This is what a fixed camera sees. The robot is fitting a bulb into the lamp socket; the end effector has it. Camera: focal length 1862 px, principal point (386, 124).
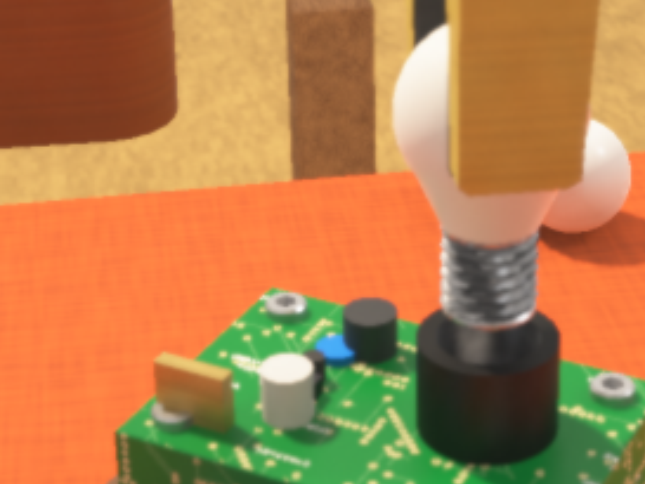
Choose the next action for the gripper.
It's lined up and straight, so slide it straight in.
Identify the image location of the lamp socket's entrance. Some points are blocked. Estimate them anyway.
(488, 336)
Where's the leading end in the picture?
(488, 306)
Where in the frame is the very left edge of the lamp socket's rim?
(435, 335)
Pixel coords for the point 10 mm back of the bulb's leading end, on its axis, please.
(489, 234)
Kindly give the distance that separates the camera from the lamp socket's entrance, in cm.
23.0 cm
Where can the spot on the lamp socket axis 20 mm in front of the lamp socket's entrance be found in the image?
(490, 191)
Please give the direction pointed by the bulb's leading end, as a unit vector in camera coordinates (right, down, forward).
[0.01, 0.90, 0.43]
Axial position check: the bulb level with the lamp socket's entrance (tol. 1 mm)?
no
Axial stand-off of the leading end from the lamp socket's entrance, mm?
4.2 mm
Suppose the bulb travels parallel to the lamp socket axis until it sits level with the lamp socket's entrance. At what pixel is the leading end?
(488, 336)
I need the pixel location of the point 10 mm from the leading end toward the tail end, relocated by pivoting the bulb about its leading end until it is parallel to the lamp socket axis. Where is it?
(489, 234)
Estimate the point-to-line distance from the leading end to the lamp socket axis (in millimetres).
0.0 mm
